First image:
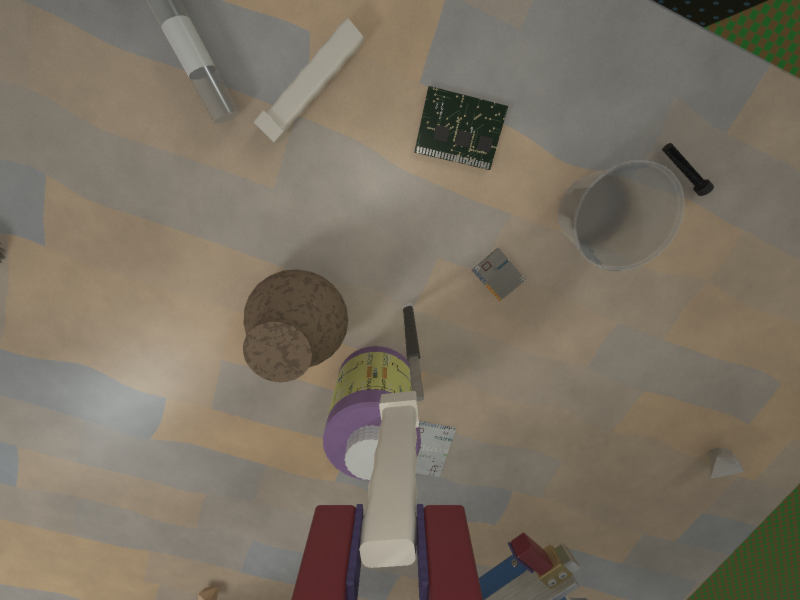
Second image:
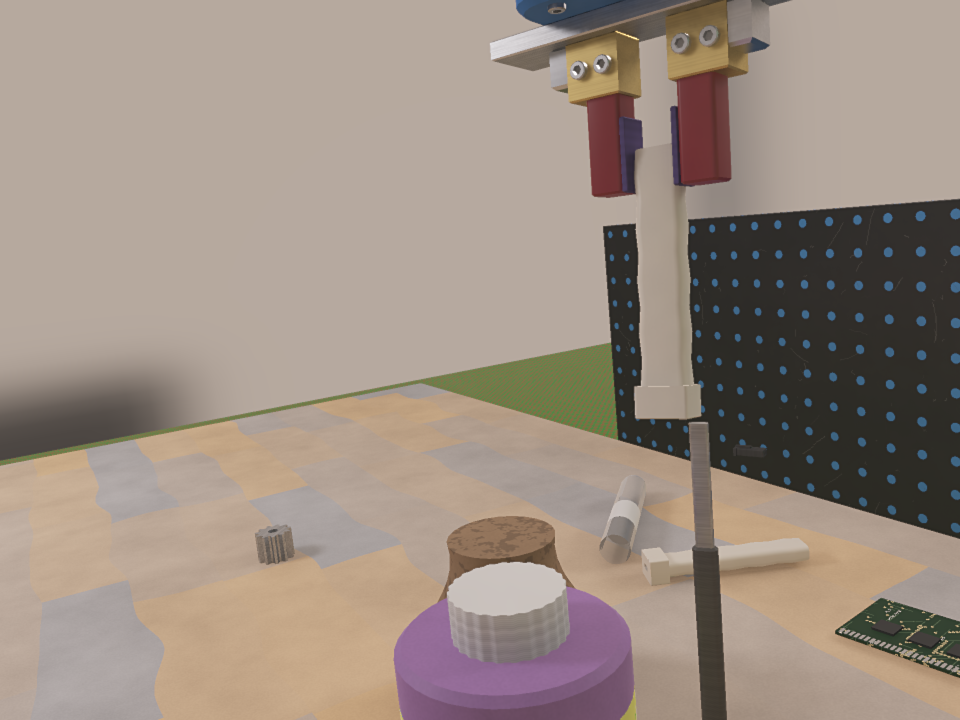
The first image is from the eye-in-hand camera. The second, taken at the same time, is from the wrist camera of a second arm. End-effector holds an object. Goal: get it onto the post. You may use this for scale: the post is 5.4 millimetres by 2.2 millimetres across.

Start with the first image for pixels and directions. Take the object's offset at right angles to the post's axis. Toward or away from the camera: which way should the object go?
Toward the camera
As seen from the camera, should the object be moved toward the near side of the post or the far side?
near
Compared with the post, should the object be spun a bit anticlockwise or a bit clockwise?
anticlockwise
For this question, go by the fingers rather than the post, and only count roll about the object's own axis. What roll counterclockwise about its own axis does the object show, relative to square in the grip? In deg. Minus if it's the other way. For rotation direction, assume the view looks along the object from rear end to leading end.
7
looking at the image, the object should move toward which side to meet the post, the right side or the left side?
the right side
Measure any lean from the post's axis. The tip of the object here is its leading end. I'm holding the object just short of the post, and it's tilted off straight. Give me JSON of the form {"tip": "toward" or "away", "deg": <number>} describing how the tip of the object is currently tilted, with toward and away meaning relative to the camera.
{"tip": "away", "deg": 10}
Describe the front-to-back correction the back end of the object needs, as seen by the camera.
Leaning away from the camera
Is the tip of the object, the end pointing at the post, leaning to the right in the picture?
Yes
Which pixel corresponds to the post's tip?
(418, 399)
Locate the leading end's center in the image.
(400, 405)
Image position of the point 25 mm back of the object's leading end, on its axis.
(397, 435)
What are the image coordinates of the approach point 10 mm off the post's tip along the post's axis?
(420, 413)
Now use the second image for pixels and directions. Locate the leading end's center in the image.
(668, 417)
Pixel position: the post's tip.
(698, 423)
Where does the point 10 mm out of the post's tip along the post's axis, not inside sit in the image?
(696, 388)
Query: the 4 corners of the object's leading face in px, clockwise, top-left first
(634, 418), (650, 415), (702, 416), (687, 419)
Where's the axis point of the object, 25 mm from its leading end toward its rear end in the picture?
(665, 330)
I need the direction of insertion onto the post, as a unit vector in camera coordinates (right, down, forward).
[0.10, 0.98, 0.16]
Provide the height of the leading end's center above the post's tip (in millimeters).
1
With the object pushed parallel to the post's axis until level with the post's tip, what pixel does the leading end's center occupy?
(668, 422)
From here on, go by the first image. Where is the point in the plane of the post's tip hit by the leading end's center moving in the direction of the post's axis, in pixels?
(400, 403)
